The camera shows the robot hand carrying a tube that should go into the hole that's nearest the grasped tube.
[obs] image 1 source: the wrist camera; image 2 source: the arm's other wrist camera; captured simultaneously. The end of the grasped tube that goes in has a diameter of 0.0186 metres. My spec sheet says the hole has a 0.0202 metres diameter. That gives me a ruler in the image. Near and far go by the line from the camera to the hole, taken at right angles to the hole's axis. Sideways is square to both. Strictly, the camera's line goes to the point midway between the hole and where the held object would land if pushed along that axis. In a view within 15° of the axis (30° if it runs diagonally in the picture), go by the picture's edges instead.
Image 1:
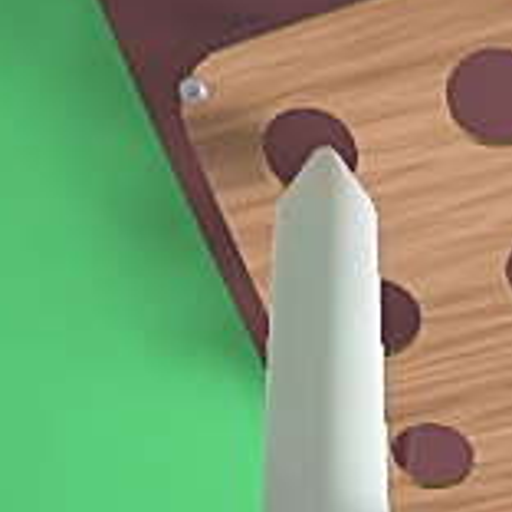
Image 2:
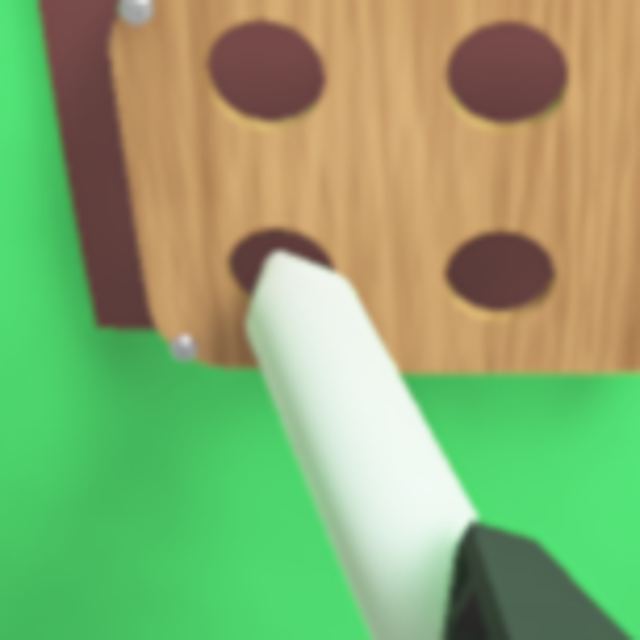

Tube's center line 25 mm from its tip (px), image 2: (315, 345)
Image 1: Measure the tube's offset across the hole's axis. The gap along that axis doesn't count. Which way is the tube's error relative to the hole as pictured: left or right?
Right
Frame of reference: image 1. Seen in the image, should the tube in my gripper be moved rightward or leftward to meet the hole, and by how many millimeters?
Leftward, 3.2 mm
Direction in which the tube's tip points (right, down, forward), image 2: [-0.36, -0.45, 0.82]
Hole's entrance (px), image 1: (307, 154)
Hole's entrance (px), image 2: (280, 274)
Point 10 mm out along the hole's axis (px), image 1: (297, 174)
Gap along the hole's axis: 2.9 mm
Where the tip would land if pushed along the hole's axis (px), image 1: (327, 150)
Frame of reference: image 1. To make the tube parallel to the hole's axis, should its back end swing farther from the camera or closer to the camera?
Closer
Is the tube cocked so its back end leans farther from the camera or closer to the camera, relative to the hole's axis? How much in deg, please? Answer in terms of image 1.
13 degrees farther
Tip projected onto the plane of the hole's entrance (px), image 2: (280, 255)
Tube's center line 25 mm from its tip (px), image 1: (324, 248)
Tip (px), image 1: (325, 155)
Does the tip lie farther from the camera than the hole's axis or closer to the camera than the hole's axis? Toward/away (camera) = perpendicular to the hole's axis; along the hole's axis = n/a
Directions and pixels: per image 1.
Closer
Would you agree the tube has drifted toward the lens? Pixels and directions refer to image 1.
Yes
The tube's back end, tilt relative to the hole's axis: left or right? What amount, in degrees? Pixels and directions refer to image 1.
17 degrees right
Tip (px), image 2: (278, 264)
